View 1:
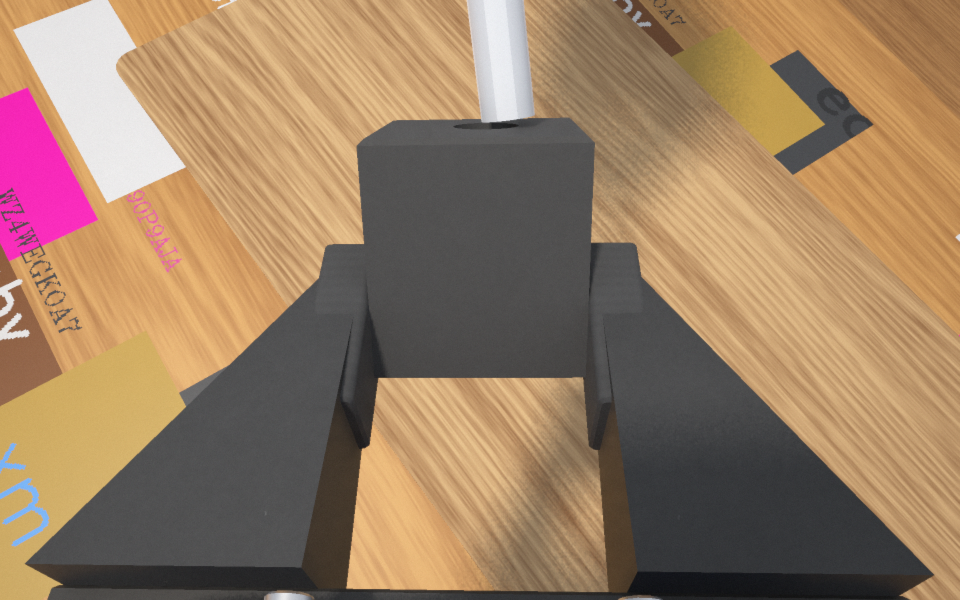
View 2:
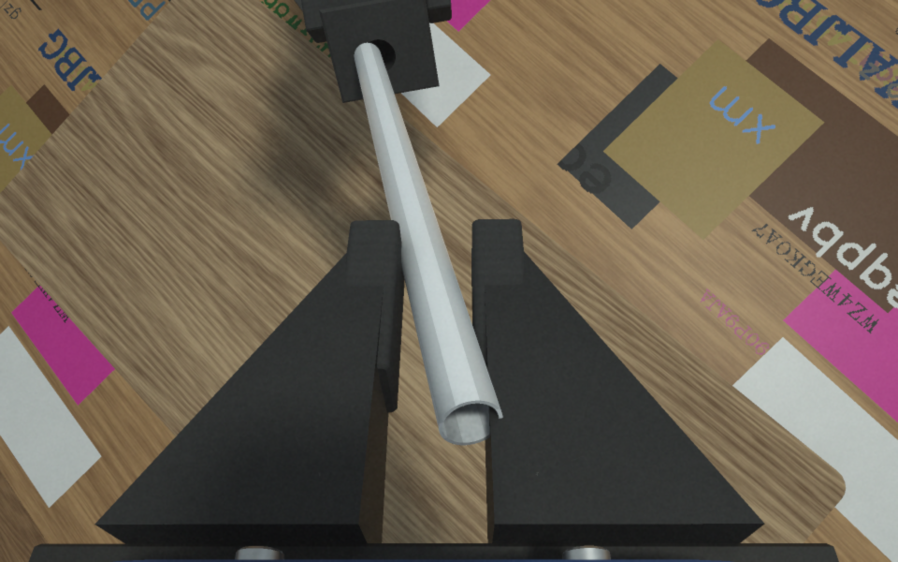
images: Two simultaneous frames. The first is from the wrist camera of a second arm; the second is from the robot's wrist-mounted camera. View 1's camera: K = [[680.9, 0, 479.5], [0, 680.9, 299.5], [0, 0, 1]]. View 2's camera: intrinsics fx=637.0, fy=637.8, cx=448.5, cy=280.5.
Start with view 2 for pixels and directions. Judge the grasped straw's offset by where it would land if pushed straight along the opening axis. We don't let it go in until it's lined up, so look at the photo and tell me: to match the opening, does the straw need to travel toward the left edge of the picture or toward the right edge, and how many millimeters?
Toward the right edge, 3.7 mm

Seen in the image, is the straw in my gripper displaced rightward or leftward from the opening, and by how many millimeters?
Leftward, 3.7 mm

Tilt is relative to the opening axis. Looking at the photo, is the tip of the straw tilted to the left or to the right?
To the left.

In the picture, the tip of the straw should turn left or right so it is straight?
right

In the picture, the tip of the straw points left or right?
left
